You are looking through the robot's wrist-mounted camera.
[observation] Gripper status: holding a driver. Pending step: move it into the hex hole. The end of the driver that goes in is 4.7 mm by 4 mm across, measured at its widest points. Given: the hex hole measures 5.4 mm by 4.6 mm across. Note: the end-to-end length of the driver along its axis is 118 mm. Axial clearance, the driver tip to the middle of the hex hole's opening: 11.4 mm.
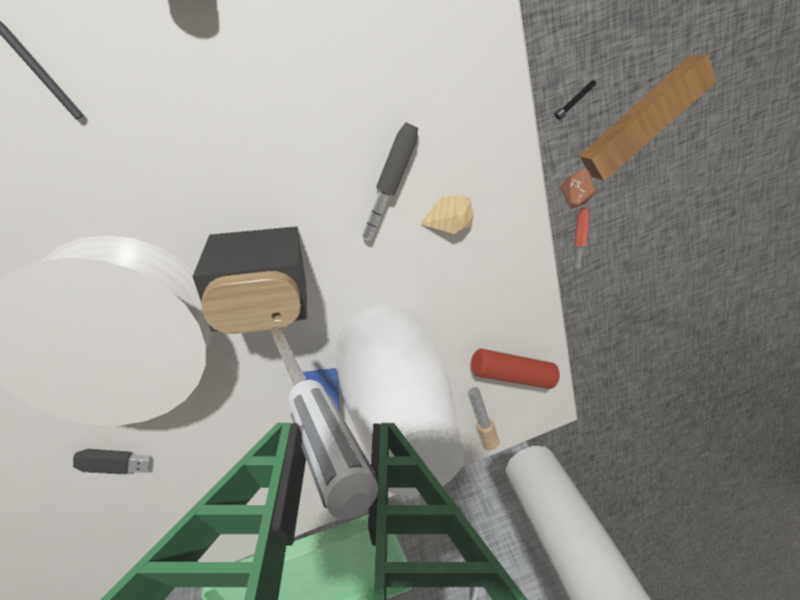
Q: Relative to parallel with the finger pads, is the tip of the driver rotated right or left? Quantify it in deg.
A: Left, 24.7 deg
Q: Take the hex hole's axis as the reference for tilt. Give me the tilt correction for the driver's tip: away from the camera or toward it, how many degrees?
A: Toward the camera, 17.8°
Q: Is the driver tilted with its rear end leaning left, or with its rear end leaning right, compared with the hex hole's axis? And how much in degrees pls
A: Right, 9.5 deg
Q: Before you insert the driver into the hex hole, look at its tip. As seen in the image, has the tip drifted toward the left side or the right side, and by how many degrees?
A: The left side, 9.5 degrees
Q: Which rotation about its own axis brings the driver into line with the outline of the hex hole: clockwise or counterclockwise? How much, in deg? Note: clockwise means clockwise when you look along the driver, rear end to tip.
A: Hard to tell from this view: probably between 15.0 deg clockwise and 16.0 deg counterclockwise. A closer look or another angle would help.
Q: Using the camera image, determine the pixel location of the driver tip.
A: (275, 330)
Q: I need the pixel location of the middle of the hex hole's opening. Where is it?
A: (276, 316)
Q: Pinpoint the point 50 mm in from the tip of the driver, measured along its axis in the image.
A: (296, 375)
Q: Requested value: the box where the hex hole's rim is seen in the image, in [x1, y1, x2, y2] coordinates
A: [271, 312, 281, 320]
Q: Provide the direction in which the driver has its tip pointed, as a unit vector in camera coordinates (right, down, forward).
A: [-0.42, -0.26, 0.87]
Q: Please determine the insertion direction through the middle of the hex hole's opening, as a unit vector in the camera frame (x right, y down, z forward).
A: [-0.21, -0.54, 0.81]
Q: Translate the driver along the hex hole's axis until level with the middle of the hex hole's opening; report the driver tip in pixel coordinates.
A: (276, 316)
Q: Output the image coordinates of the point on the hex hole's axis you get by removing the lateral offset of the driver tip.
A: (275, 330)
